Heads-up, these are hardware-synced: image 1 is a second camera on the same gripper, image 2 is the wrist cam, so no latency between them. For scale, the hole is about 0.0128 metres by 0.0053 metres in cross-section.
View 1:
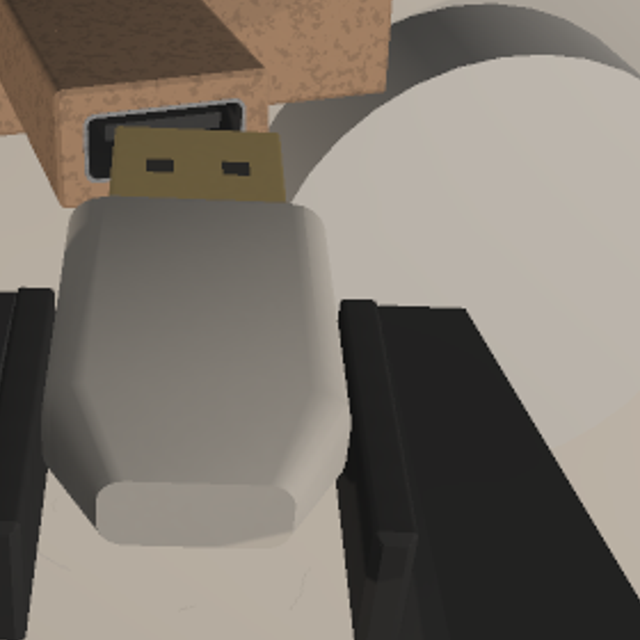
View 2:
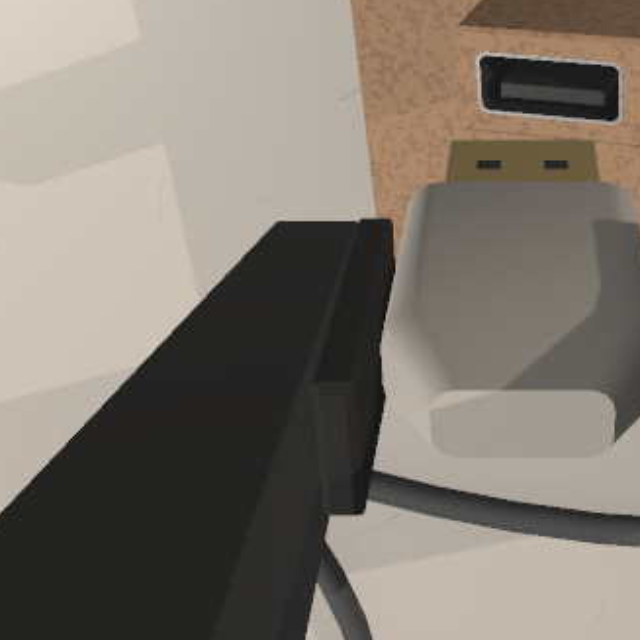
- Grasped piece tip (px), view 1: [196, 154]
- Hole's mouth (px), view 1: [166, 140]
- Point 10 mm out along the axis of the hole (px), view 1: [203, 194]
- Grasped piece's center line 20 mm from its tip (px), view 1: [196, 314]
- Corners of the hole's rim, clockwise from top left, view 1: [86, 119], [242, 101], [240, 161], [89, 180]
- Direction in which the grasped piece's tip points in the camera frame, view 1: [-0.02, -0.60, 0.80]
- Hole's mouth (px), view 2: [548, 88]
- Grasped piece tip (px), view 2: [522, 163]
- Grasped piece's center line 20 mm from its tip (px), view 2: [522, 275]
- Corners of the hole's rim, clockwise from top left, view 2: [479, 54], [619, 66], [618, 121], [482, 109]
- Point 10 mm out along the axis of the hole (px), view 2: [515, 136]
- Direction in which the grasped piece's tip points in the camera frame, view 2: [0.00, -0.47, 0.88]
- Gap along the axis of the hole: 9 mm
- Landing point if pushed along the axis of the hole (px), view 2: [552, 118]
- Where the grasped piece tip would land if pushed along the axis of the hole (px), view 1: [162, 107]

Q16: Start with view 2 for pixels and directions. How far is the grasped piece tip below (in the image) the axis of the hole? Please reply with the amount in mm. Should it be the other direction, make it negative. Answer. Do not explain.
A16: 3

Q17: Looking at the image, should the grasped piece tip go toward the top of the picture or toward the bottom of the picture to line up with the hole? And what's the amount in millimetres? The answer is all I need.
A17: 3 mm up

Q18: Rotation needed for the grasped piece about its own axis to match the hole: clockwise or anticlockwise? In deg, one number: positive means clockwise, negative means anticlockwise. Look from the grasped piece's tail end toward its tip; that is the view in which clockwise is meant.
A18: -2

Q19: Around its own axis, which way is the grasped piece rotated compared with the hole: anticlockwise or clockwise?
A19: Clockwise

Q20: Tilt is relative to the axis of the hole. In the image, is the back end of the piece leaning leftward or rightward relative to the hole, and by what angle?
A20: Rightward, 17°

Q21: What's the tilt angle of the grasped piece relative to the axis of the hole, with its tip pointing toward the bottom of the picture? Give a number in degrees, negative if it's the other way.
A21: 5

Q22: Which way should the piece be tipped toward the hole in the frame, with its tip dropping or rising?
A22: rising
